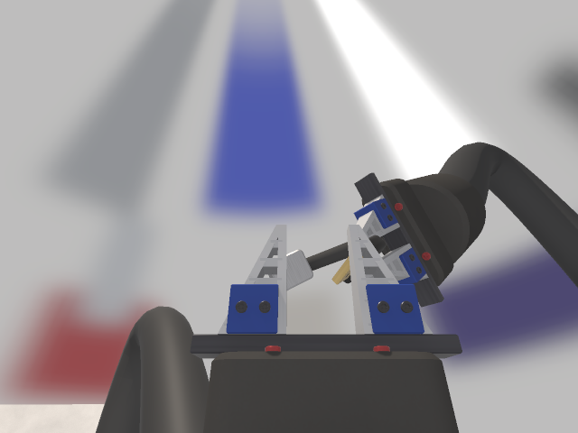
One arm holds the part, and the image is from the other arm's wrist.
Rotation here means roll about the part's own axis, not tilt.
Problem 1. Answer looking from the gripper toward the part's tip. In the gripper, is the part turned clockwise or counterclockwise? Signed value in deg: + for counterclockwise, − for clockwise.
-23.1
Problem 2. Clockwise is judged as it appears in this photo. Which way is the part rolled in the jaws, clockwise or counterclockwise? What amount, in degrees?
counterclockwise, 23.1°
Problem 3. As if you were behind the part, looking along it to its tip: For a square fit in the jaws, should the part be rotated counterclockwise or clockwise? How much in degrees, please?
counterclockwise, 23.1°
